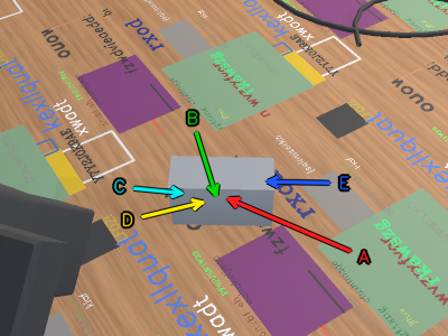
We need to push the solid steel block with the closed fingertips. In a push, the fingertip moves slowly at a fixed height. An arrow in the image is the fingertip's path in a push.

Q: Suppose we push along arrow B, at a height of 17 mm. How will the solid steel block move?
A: It slides, and turns counterclockwise by about 65° (seen from above).
